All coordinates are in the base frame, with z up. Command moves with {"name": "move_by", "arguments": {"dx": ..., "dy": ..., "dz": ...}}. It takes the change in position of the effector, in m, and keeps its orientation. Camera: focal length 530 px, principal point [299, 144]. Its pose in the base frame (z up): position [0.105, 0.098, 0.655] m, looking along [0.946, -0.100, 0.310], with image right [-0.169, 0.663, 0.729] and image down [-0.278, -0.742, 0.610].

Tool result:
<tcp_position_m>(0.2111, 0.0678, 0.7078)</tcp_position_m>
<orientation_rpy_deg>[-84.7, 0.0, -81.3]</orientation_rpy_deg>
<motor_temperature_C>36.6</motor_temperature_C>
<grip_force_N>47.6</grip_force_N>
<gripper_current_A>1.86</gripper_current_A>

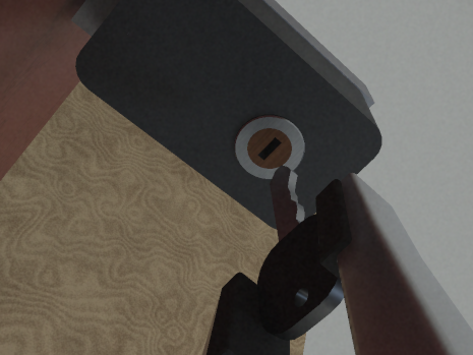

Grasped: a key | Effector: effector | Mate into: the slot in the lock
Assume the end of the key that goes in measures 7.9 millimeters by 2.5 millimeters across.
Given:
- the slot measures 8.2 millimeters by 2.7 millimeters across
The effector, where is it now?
(0.2111, 0.0678, 0.7078)
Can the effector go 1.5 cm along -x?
{"name": "move_by", "arguments": {"dx": -0.0150, "dy": 0.0000, "dz": 0.0000}}
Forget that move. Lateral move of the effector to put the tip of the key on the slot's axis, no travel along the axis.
{"name": "move_by", "arguments": {"dx": 0.0009, "dy": -0.0049, "dz": -0.0001}}
